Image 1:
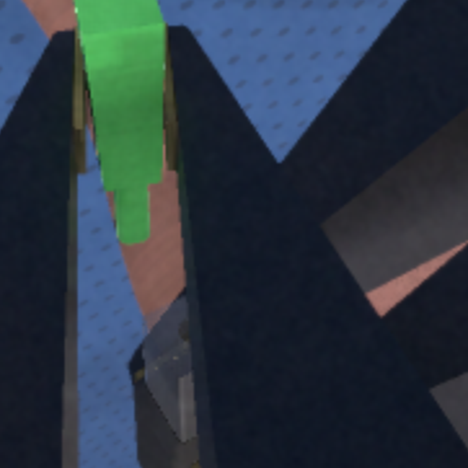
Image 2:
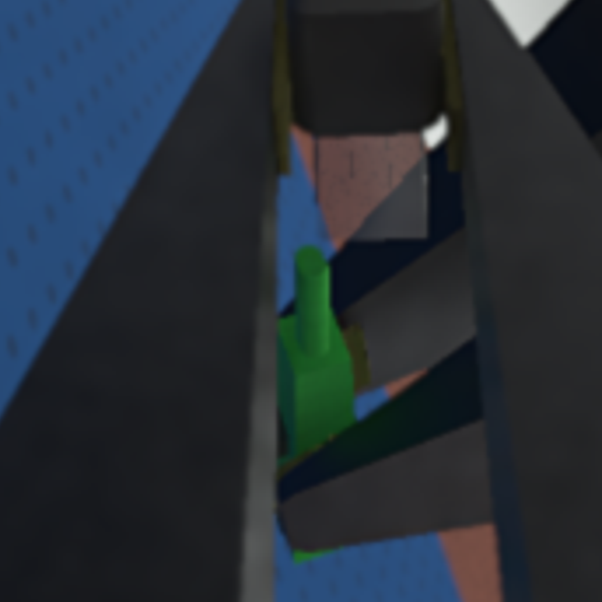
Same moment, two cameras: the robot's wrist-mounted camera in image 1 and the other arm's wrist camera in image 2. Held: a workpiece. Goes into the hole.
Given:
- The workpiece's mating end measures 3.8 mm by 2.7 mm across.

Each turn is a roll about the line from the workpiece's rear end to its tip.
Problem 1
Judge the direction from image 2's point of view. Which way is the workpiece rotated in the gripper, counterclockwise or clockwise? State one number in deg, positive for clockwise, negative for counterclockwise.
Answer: 8
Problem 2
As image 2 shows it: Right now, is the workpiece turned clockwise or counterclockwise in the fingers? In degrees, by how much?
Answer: 8 degrees clockwise
